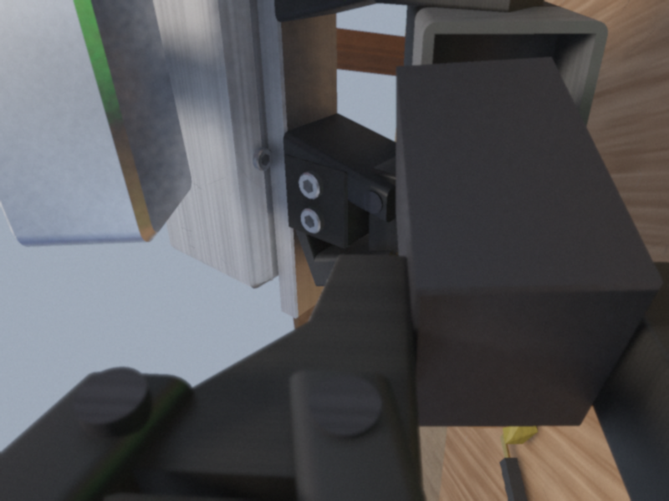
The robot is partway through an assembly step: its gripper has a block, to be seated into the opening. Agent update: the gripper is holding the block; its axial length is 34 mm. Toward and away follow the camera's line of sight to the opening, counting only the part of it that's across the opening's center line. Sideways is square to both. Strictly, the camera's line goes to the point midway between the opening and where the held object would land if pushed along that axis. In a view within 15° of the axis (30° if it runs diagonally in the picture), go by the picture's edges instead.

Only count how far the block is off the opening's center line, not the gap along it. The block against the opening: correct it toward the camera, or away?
away
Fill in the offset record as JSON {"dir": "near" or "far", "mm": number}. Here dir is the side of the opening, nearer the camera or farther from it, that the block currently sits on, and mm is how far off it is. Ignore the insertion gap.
{"dir": "near", "mm": 3.3}
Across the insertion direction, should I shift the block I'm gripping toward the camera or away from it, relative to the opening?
I should shift it away from the camera.
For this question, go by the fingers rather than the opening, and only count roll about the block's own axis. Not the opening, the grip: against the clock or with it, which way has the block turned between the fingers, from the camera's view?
against
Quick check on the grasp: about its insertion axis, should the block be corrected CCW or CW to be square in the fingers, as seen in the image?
CW
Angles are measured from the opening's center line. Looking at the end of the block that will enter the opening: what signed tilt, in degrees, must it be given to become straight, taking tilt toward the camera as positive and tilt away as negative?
-15.1°
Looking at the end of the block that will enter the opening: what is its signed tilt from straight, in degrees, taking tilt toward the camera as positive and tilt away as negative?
15.1°
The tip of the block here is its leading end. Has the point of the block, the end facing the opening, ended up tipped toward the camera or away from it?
Toward the camera
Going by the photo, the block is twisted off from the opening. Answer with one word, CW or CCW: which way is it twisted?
CCW
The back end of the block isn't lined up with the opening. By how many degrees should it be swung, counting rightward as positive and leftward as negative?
+7.7°
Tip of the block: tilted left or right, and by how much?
Right by 7.7°
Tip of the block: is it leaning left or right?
Right.
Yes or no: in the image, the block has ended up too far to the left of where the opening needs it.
Yes
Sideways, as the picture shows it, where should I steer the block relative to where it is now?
Further right
